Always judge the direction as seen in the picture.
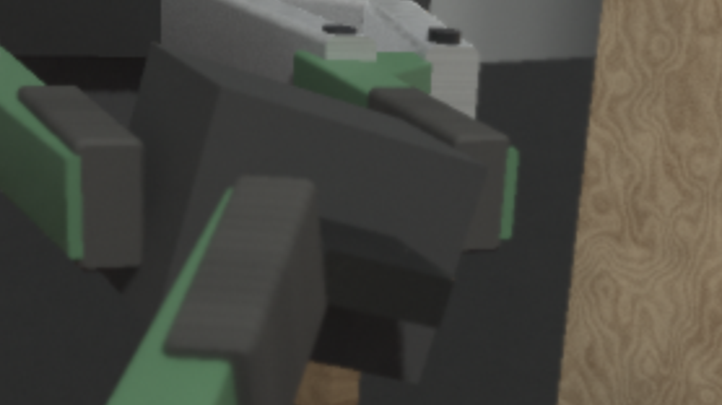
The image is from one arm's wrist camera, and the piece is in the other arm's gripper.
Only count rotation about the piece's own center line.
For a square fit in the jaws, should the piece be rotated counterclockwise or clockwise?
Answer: counterclockwise
